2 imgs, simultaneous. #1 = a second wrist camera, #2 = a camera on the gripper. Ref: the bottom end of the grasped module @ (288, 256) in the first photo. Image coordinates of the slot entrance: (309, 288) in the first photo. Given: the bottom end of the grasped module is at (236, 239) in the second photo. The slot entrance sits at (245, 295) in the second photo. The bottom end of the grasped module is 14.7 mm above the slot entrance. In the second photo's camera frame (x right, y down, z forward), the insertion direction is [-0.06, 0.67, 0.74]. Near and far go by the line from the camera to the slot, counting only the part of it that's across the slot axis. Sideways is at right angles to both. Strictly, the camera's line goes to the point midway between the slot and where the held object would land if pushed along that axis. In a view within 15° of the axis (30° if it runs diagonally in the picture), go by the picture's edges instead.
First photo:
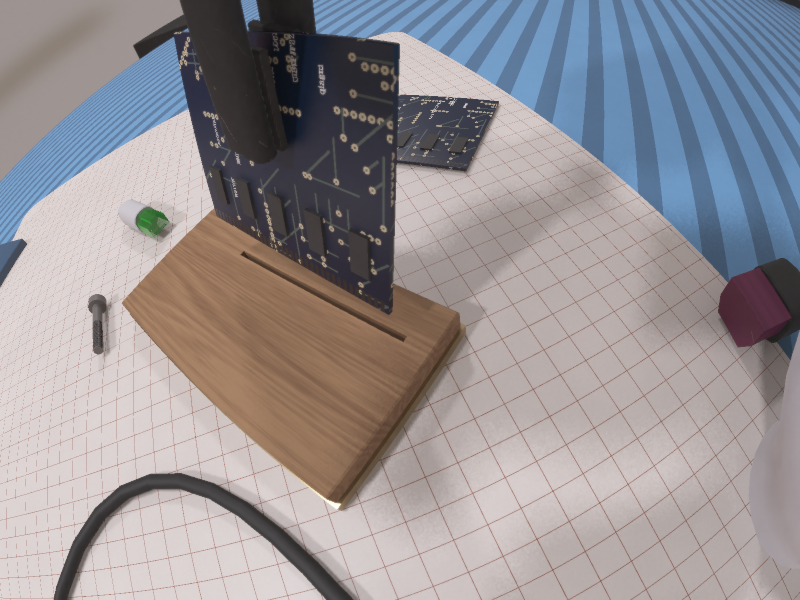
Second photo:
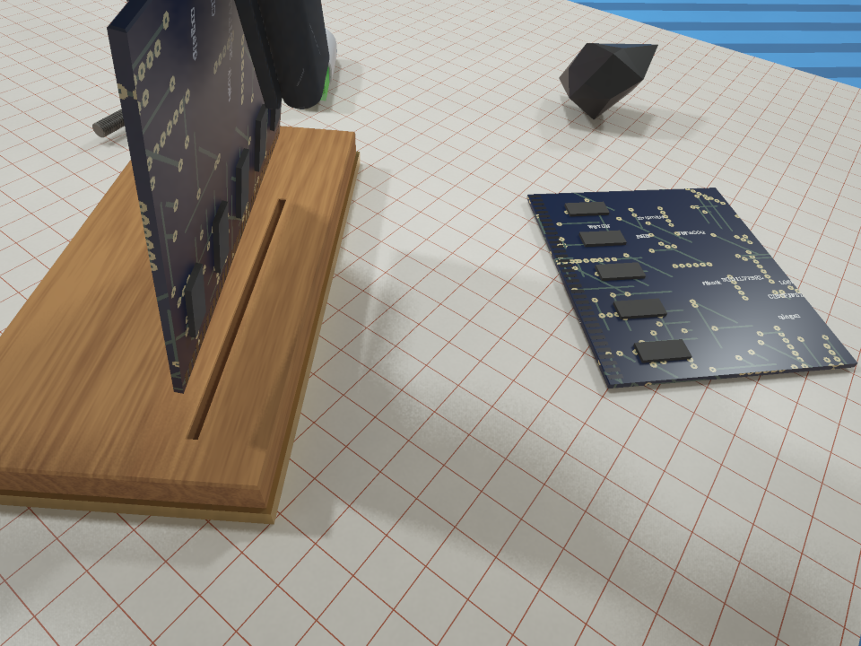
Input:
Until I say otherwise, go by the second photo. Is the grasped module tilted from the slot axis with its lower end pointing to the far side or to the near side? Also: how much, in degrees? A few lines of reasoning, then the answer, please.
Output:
If it were straight, the grasped module would be seen about 52° from end-on
It's seen about 42° from end-on
Its top leans 52 - 42 = 10° to the near side, so its lower end points to the far side
Answer: far side, 10°
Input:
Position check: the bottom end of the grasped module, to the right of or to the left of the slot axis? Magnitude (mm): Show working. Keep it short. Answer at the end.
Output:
Lower end at (236, 239), slot at (245, 295)
Gap along the axis ≈ 14.7 mm
Pushed straight in, it lands at (248, 290)
Its miss has a component of 4.0 px right
Scale that way ≈ 4.63 px/mm
Offset = 4.0 / 4.63 = 0.9 mm
Answer: right, 0.9 mm
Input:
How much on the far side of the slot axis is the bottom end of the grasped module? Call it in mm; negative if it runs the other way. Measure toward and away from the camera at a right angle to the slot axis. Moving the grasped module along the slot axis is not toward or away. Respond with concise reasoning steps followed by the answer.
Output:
The second photo: lower end at (236, 239), slot at (245, 295)
The first photo: lower end at (288, 256), slot at (309, 288)
Let g be the gap along the axis, d the offset away from the second photo's camera, and s the offset to the right in the second photo
s ≈ 0.9 mm
In the second photo it looks 11.7 mm out along the axis: 0.72 g + 0.69 d = 11.7
In the first photo it looks -0.6 mm across the axis (right is positive): -0.75 d + 0.66 s = -0.6
Solving: g = 14.7 mm, d = 1.6 mm
Answer: 1.6
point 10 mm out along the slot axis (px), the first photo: (298, 268)
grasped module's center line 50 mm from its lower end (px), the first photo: (260, 90)
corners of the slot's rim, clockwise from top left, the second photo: (277, 201), (285, 201), (199, 433), (188, 432)
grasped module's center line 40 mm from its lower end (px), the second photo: (235, 62)
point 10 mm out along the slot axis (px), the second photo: (237, 262)
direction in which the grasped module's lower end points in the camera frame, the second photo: [-0.26, 0.57, 0.78]
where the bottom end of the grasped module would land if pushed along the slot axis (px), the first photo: (305, 286)
